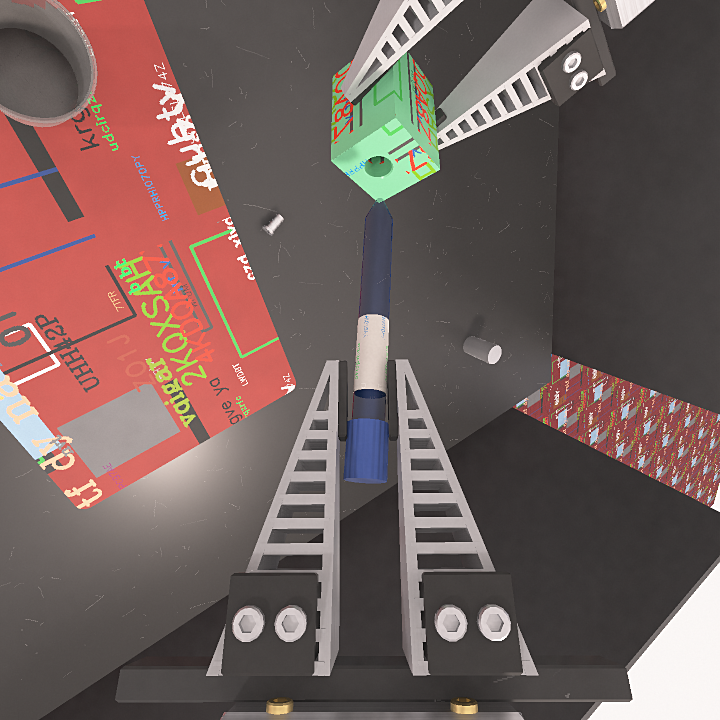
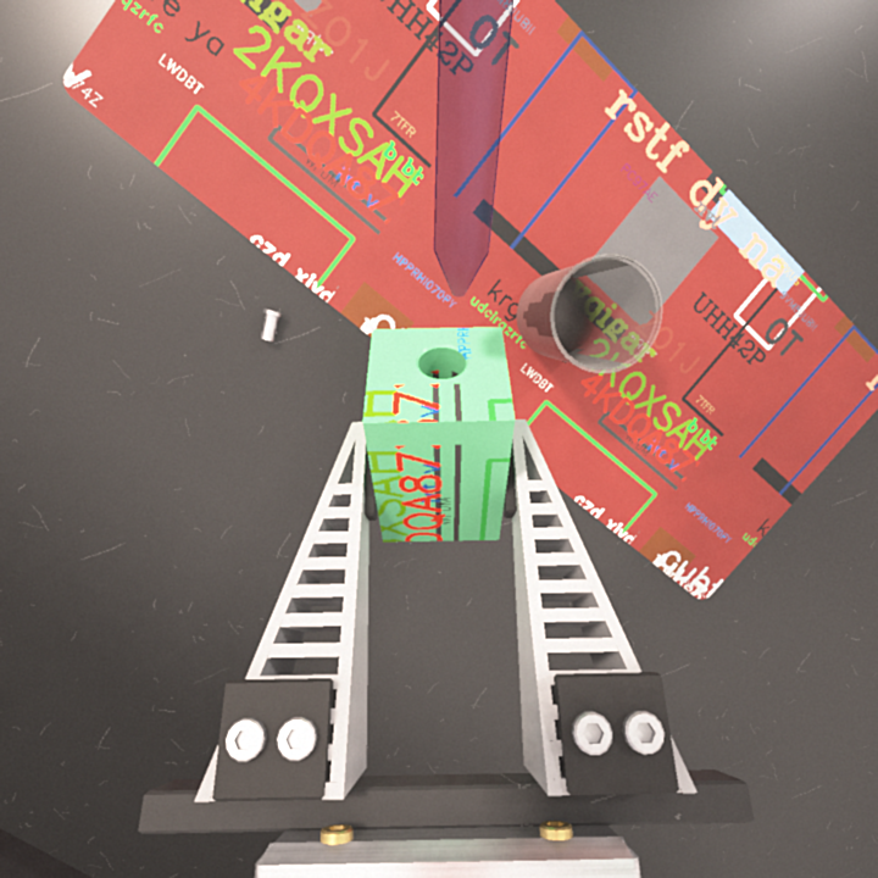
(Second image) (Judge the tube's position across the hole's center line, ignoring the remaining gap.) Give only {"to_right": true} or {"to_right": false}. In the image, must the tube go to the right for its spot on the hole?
{"to_right": false}
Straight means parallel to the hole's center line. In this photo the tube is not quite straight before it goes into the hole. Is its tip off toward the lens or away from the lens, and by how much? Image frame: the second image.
Toward the lens, 3°
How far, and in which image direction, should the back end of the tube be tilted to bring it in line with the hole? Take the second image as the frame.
2° to the left
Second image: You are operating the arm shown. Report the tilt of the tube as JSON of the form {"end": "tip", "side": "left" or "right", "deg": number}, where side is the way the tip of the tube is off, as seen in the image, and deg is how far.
{"end": "tip", "side": "left", "deg": 2}
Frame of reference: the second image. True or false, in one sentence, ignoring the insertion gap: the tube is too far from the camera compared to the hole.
False, it is not too far from the camera.
